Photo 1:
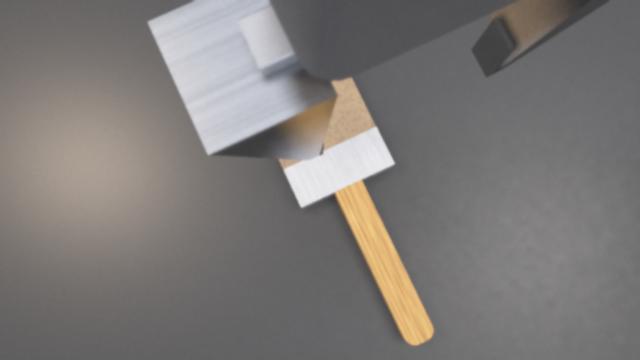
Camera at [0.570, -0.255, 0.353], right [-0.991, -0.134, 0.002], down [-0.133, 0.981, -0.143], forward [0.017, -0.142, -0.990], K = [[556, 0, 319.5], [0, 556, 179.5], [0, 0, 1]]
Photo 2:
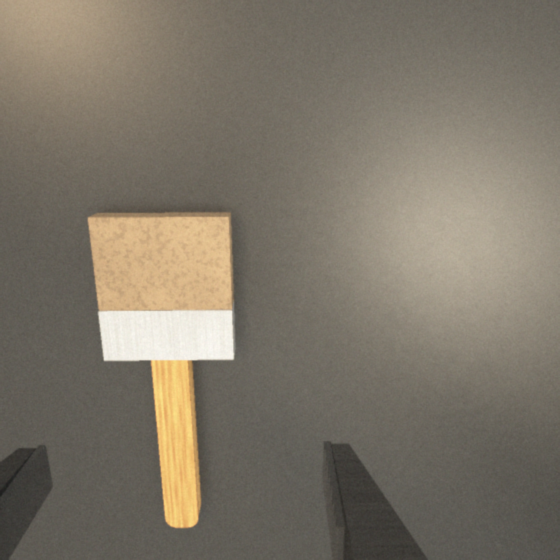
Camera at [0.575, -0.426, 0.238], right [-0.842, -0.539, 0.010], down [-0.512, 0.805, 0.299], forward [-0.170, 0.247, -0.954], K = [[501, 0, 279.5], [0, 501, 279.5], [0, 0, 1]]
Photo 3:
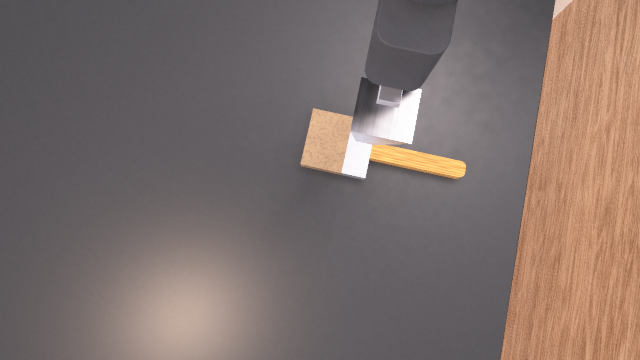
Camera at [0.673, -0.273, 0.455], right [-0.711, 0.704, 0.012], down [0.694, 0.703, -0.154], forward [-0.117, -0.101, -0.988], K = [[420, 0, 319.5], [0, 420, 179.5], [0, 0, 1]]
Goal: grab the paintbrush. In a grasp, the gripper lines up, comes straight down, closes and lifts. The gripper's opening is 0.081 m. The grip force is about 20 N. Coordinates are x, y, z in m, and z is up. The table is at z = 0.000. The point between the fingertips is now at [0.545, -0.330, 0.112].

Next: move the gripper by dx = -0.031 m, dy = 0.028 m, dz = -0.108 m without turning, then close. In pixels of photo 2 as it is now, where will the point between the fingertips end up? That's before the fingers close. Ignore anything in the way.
[246, 394]

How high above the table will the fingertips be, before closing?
0.004 m

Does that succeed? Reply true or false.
false
